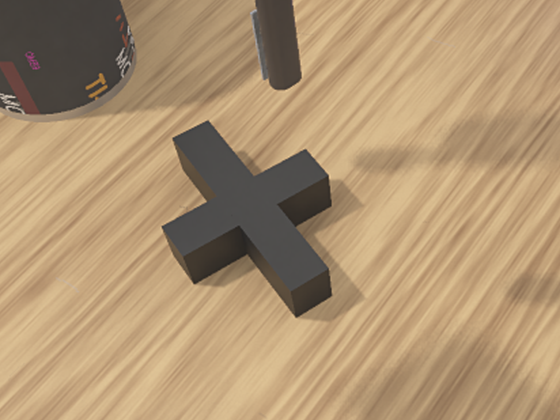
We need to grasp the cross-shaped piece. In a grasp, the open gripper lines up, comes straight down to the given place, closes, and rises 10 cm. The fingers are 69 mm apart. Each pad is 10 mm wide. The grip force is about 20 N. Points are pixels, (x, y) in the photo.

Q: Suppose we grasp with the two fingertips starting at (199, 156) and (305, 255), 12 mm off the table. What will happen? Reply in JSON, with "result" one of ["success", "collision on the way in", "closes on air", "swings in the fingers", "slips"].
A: {"result": "collision on the way in"}
